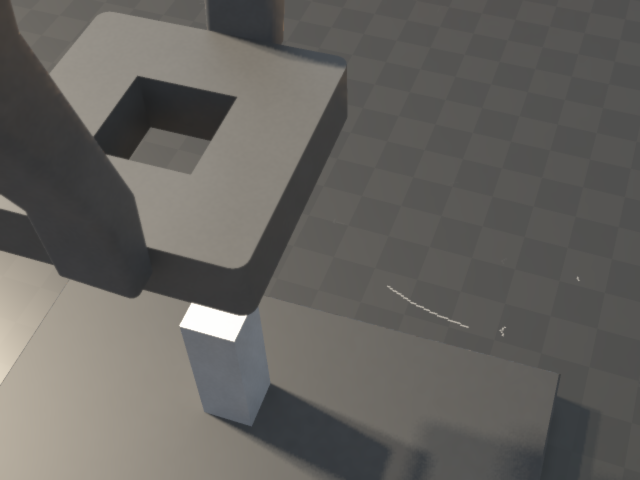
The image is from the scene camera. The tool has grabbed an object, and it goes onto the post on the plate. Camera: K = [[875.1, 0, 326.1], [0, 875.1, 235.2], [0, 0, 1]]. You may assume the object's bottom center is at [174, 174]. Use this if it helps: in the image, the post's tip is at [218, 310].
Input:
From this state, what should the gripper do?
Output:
Shift the object 2.5 mm right. Then guide it straight on.
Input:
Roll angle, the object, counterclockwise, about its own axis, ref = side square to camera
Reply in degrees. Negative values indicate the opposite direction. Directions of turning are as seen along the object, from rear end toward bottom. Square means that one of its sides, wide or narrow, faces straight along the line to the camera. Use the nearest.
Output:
-35
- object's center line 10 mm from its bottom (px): [165, 135]
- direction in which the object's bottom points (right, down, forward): [0.03, 0.64, 0.77]
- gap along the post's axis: 44.8 mm
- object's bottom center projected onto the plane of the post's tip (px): [207, 309]
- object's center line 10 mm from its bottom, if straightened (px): [165, 135]
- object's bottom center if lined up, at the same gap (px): [188, 174]
